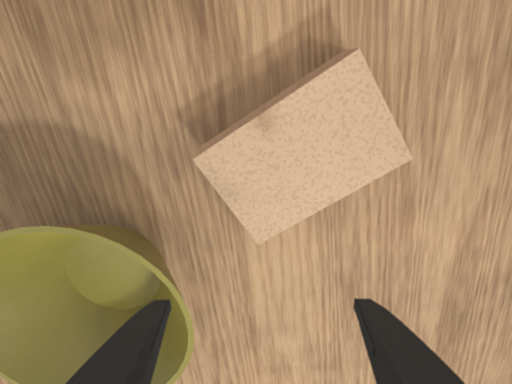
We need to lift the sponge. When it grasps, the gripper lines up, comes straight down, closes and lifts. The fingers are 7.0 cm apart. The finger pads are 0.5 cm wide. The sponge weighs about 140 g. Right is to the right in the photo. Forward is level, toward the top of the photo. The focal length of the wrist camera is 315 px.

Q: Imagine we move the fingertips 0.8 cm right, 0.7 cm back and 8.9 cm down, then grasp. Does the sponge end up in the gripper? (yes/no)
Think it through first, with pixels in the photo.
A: Open fingertips: (219, 214) and (326, 213)
Their height above the table: 0.7 cm
Way in: clear.
The fingers overlap it by 2.0 cm from their tips.
They meet a corner or a slope.
That's too steep for friction to hold.
Answer: no

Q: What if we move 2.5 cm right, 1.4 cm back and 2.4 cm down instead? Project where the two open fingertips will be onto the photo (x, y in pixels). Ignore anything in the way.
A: (239, 289) and (388, 288)
